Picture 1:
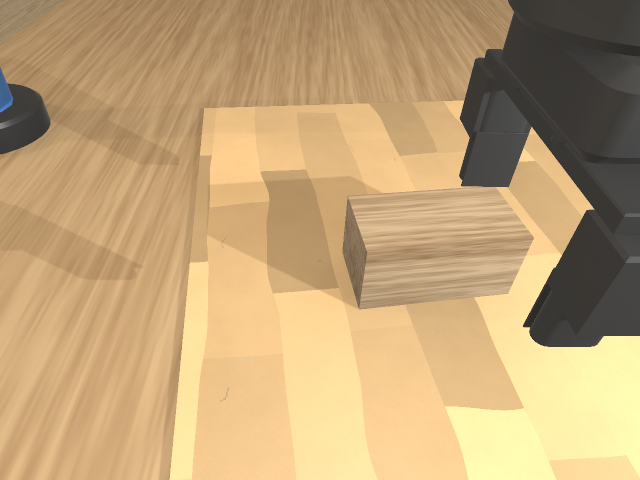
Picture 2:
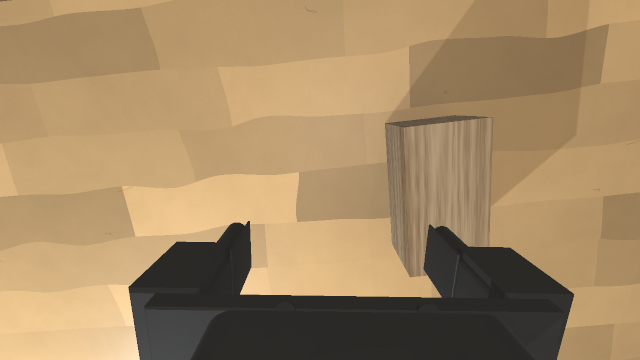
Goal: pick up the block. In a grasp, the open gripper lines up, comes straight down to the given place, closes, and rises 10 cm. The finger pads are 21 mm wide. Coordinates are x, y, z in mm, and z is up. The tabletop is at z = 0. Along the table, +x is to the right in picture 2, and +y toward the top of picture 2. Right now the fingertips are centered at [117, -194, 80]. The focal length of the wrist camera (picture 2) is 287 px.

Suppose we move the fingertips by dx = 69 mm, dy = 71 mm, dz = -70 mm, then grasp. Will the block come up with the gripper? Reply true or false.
false

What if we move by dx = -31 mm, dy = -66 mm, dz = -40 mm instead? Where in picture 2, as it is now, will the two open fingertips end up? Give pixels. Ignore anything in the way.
[221, 311] and [343, 313]

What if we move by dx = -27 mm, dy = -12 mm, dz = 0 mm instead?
[191, 268] and [362, 270]

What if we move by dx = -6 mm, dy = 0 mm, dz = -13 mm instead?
[245, 231] and [404, 234]

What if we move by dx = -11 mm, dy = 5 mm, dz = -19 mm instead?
[236, 217] and [390, 220]

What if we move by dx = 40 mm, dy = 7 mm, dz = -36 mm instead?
[337, 202] and [475, 204]

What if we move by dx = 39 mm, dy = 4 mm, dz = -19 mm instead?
[338, 218] and [491, 221]

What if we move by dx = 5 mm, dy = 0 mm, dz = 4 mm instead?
[259, 248] and [440, 251]

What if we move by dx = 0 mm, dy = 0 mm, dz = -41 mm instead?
[267, 211] and [400, 213]
